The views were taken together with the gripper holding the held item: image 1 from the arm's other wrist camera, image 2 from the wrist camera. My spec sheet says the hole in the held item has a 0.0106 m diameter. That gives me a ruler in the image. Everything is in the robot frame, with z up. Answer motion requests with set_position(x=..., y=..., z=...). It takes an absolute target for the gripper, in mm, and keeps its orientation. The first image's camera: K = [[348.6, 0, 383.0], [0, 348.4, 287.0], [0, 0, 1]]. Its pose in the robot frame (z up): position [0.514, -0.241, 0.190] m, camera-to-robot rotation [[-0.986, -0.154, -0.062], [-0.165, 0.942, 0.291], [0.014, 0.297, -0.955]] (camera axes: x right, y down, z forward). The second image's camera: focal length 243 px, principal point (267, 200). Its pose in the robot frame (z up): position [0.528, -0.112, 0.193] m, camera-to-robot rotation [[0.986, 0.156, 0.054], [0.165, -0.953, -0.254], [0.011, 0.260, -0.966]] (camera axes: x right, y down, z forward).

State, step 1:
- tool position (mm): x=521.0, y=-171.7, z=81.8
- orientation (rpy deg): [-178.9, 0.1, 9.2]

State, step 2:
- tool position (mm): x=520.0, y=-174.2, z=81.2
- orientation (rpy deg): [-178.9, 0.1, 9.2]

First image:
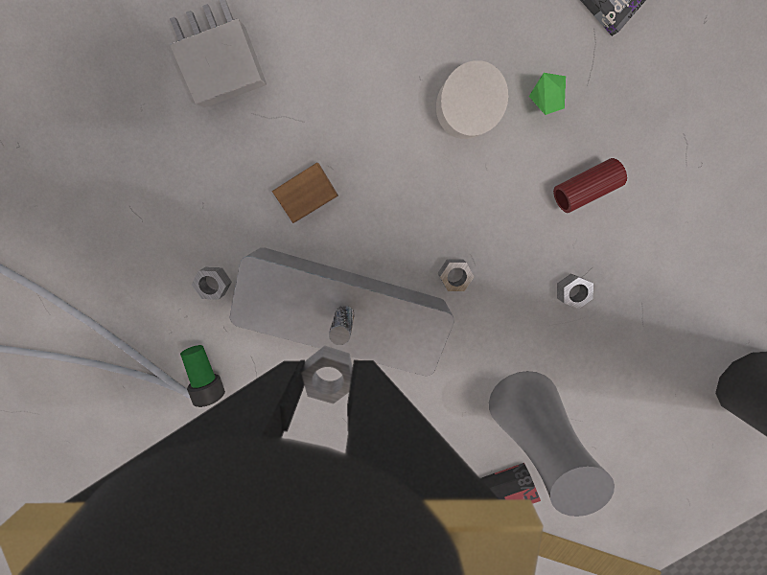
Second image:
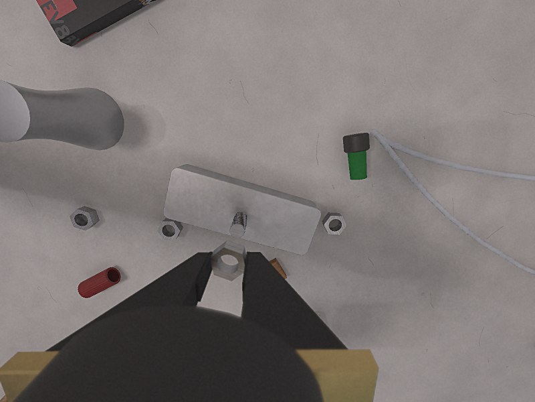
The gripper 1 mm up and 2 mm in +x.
set_position(x=522.0, y=-174.2, z=82.2)
